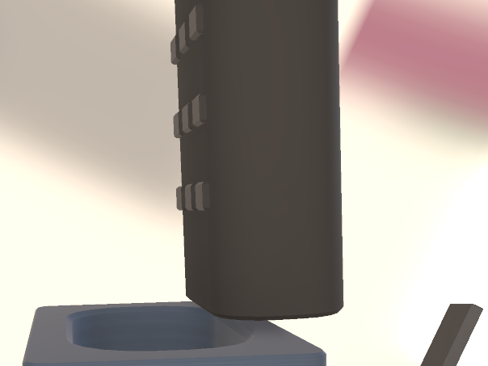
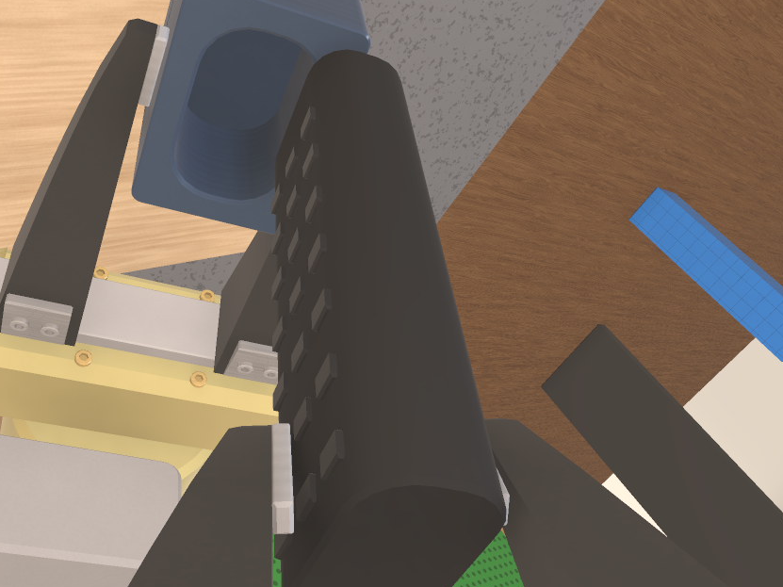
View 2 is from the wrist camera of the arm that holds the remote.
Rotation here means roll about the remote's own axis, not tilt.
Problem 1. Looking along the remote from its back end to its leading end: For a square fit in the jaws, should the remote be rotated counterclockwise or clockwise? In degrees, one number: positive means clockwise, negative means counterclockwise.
-19
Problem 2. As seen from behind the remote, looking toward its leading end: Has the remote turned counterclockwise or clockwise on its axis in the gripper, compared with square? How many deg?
clockwise, 19 degrees
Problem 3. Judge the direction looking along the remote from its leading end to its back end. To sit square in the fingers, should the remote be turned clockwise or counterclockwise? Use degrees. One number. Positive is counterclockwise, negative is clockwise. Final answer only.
-19
